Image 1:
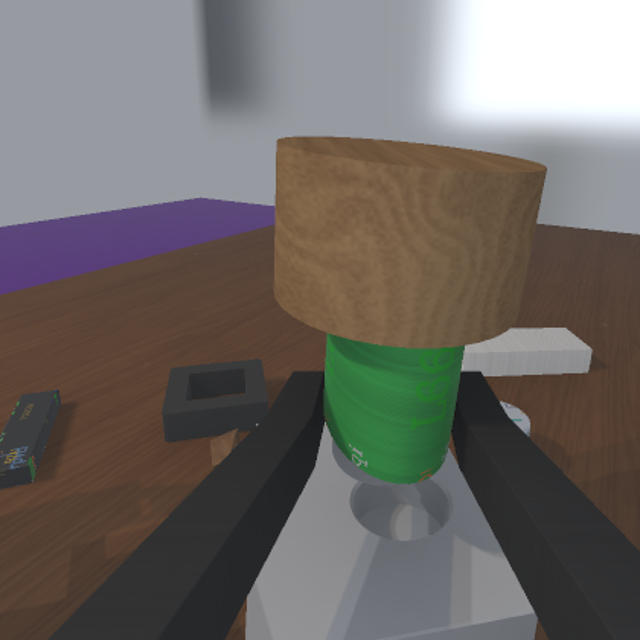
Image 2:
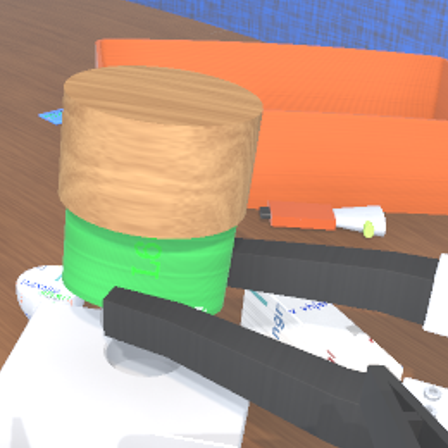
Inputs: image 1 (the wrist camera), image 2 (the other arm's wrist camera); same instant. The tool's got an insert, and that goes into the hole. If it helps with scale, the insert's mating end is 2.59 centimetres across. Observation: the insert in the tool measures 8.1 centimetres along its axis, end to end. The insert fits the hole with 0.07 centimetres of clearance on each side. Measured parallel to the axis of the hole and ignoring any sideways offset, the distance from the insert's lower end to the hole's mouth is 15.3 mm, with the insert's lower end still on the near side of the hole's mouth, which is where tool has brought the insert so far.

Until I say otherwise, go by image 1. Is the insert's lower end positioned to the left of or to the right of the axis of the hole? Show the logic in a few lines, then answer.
Bottom at (379, 453), hole at (401, 499)
Gap along the axis ≈ 15.3 mm
Pushed straight in, it lands at (377, 498)
Its miss has a component of 23.9 px to the left
Scale that way ≈ 3.52 px/mm
Offset = 23.9 / 3.52 = 6.8 mm
Final answer: Left
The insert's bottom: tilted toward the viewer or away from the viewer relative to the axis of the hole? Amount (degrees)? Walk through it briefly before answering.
Bottom at (379, 453)
50 mm back along its center line: (397, 282)
If it were straight, that would be at (385, 279)
The difference has a component of 2.5 px toward the viewer
At about 1.22 px/mm, that's 2.5 / 1.22 = 2.0 mm
Its tail end leans asin(2.0 / 50) = 2° that way, so its bottom points away from the viewer
Final answer: Away, 2°
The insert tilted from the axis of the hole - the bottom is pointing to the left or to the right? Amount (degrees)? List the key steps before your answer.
Bottom at (379, 453)
50 mm back along its center line: (397, 282)
If it were straight, that would be at (385, 279)
The difference has a component of 12.2 px to the right
At about 4.12 px/mm, that's 12.2 / 4.12 = 3.0 mm
Its tail end leans asin(3.0 / 50) = 3° that way, so its bottom points to the left
Final answer: Left, 3°
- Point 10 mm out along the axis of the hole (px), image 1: (402, 470)
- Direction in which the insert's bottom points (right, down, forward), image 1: [-0.09, 0.94, 0.33]
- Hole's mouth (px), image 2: (144, 351)
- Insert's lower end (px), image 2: (138, 325)
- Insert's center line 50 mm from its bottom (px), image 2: (153, 188)
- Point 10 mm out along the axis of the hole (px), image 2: (146, 327)
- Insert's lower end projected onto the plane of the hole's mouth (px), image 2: (136, 361)
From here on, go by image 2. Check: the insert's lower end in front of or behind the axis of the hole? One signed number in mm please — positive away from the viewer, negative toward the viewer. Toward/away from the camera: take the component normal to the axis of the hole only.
-6.2
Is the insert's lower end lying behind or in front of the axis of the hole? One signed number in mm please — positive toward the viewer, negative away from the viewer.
6.2
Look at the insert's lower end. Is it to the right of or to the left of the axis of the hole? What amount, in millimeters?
Left, 2.7 mm
